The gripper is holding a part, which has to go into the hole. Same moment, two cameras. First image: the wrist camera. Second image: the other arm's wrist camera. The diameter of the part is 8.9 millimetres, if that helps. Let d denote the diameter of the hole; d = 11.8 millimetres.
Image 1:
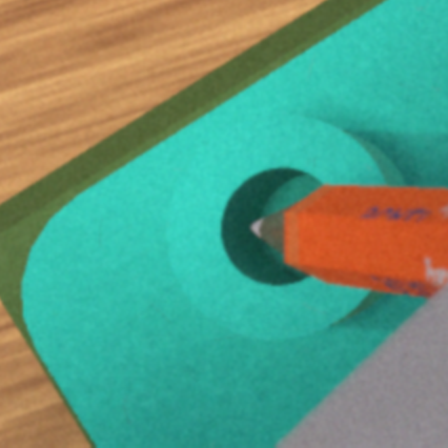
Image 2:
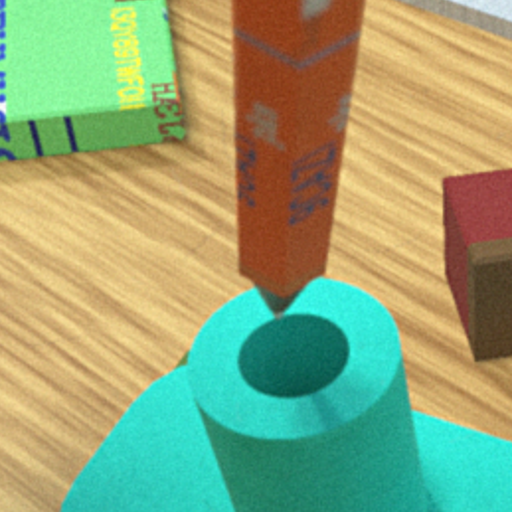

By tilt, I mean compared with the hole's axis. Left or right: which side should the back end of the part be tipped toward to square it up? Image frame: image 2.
Left
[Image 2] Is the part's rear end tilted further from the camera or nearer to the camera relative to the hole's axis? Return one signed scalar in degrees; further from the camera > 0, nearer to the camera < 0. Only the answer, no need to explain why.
-28
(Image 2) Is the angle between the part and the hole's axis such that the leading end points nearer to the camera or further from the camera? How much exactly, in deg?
28° further
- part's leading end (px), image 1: (256, 227)
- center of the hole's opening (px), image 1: (280, 226)
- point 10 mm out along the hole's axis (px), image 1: (265, 226)
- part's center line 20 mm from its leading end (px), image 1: (333, 234)
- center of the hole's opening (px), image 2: (293, 354)
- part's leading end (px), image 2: (277, 314)
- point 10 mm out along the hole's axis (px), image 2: (275, 285)
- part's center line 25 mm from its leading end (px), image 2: (282, 221)
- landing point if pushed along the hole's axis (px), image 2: (285, 345)
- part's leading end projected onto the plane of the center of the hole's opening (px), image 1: (263, 227)
